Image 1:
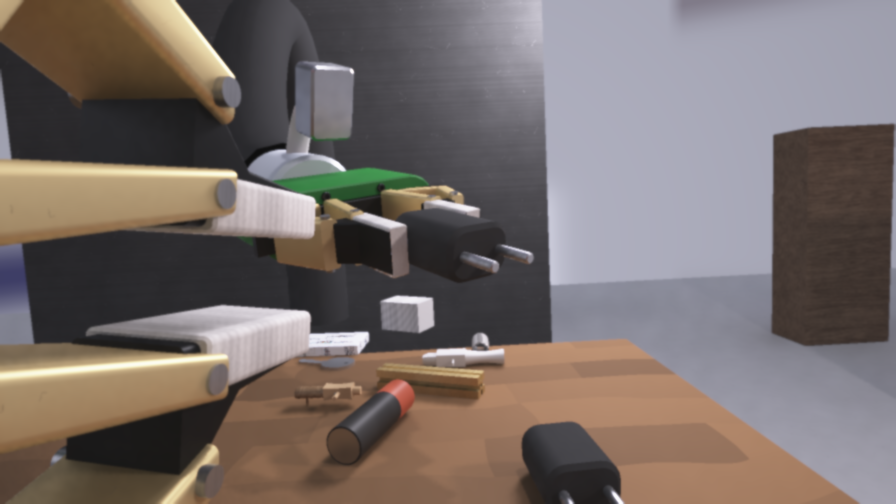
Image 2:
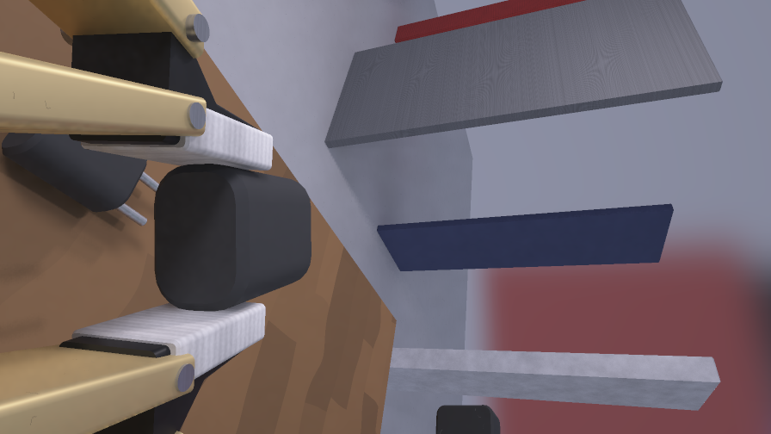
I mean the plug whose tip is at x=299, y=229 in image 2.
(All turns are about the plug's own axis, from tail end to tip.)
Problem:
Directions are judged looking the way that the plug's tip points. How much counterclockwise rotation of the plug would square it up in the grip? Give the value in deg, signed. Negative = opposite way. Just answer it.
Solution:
-3
